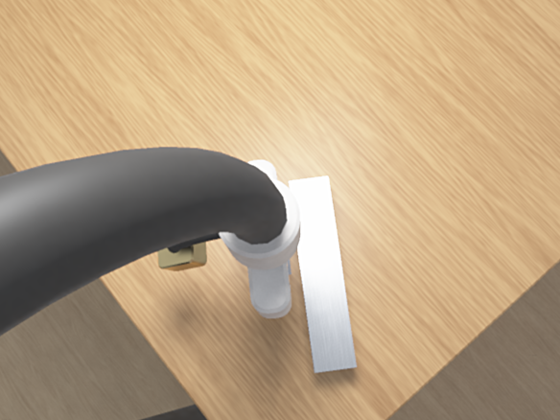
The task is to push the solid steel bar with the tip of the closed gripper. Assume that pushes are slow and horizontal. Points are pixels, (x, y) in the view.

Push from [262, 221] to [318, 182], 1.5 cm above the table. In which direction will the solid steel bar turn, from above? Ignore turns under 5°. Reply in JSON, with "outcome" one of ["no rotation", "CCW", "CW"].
{"outcome": "CW"}
